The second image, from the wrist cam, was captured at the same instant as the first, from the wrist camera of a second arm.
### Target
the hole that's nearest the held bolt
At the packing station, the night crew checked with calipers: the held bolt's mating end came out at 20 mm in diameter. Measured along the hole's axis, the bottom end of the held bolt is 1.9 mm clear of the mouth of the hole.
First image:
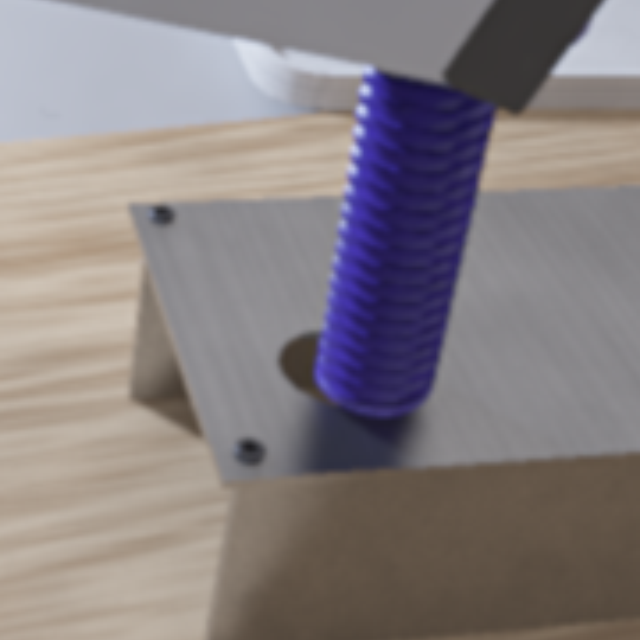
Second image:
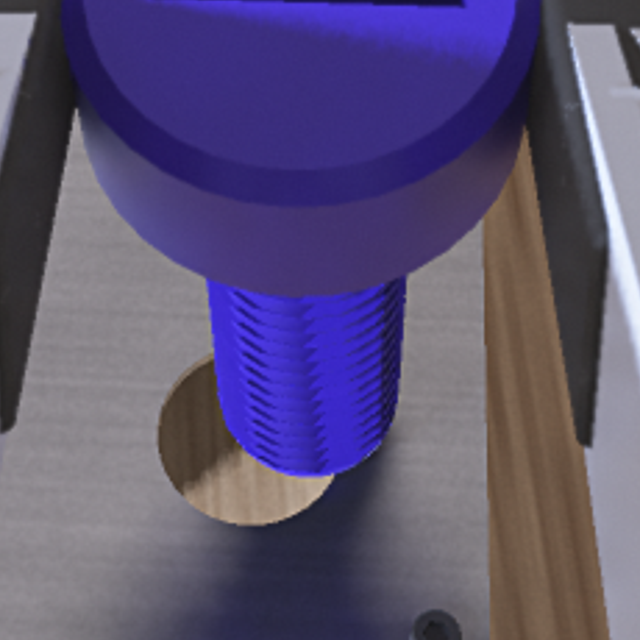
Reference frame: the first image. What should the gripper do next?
Tilt the held bolt's back end 3 degrees right, pivoting on its tip. Move the held bolt 6.4 mm left and 3.8 mm to the far side. Then slide it straight in.

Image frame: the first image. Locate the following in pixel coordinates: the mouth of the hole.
(338, 366)

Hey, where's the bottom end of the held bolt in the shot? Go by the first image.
(374, 380)

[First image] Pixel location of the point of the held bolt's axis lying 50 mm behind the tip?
(427, 104)

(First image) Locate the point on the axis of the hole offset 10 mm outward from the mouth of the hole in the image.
(349, 319)

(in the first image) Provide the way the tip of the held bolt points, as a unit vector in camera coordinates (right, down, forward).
[-0.02, 0.74, 0.67]

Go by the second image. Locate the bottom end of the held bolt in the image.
(309, 392)

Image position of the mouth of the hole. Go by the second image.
(250, 432)

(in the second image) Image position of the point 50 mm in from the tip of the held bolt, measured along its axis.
(303, 173)

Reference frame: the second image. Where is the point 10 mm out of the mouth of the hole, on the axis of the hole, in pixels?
(249, 391)

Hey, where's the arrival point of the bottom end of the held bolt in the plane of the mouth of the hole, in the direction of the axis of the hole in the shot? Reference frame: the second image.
(309, 399)

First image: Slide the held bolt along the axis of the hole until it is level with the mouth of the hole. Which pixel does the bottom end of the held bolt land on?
(372, 389)

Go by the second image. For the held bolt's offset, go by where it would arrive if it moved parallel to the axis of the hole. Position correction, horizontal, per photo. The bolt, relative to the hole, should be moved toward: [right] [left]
Left
